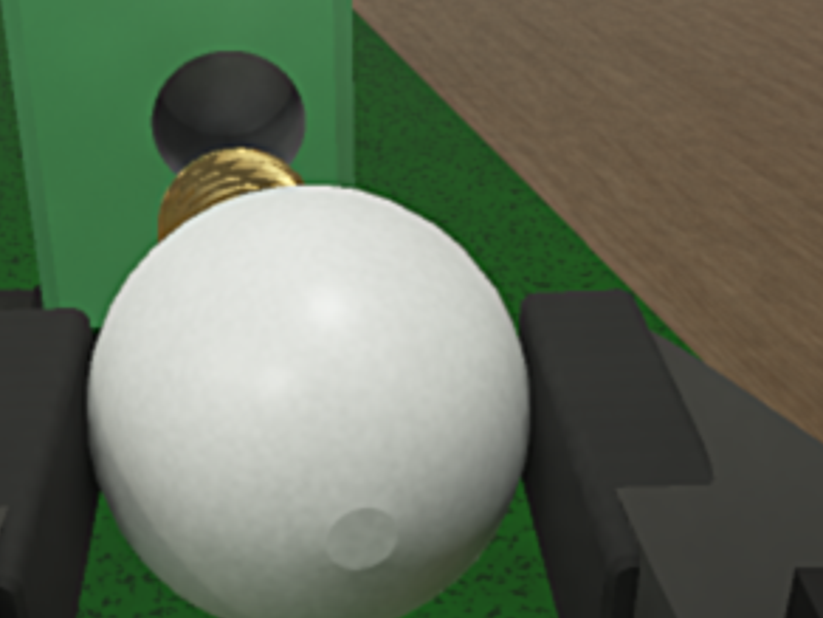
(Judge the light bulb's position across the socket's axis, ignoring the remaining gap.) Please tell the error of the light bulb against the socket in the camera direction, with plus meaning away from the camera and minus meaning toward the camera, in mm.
+5.6 mm

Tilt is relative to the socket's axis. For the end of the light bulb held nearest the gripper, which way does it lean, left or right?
right

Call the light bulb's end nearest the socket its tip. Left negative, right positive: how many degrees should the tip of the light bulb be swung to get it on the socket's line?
7.3°

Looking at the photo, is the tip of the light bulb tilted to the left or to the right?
To the left.

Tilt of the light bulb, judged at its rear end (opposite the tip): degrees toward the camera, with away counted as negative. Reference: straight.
3.8°
